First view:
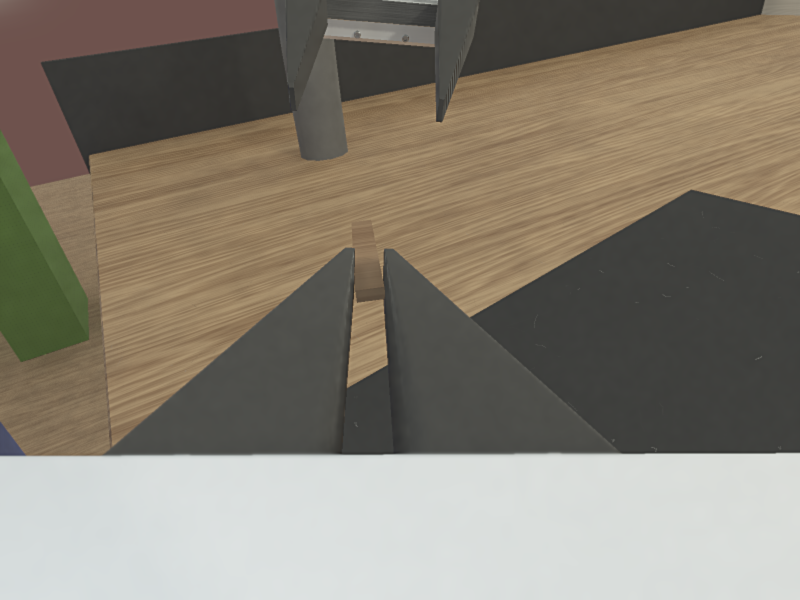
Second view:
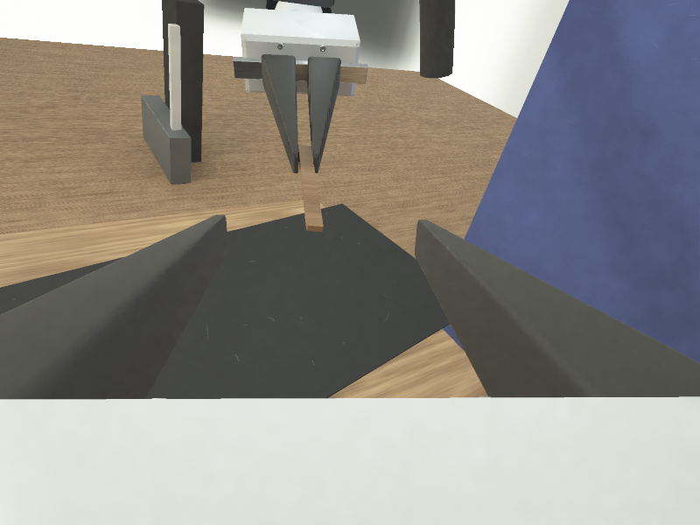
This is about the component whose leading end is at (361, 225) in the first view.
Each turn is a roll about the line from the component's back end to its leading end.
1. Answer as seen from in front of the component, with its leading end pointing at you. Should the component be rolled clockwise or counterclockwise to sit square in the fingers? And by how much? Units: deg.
9° counterclockwise
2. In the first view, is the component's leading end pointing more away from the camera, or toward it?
away
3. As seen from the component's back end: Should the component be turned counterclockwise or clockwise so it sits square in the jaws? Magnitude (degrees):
9° clockwise
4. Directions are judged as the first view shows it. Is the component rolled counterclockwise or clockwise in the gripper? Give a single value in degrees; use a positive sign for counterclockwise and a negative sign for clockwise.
9
